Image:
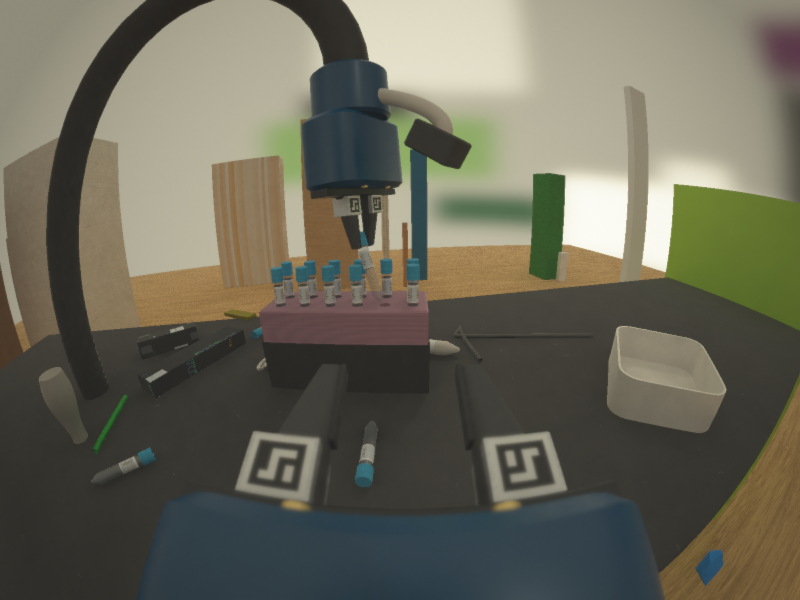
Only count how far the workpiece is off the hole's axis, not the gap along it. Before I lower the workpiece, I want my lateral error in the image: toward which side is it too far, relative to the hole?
The left.
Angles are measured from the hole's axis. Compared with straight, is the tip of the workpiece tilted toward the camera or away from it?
The tip is tilted 17° toward the camera.
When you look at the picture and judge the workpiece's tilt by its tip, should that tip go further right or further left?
The tip should go further left.
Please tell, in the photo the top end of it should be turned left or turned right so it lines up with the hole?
right
